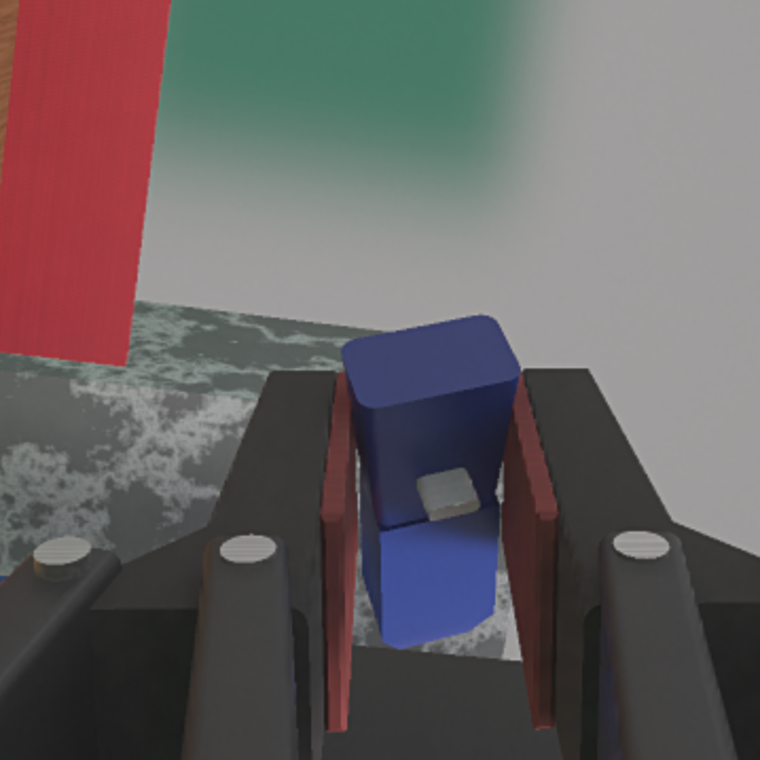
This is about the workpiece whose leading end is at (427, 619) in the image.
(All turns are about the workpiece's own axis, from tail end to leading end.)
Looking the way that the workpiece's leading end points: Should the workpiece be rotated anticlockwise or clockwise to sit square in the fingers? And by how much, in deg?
15 degrees clockwise
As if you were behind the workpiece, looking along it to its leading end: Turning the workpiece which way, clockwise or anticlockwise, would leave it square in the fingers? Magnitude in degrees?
15 degrees clockwise
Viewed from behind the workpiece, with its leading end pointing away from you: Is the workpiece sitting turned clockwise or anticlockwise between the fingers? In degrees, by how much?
15 degrees anticlockwise
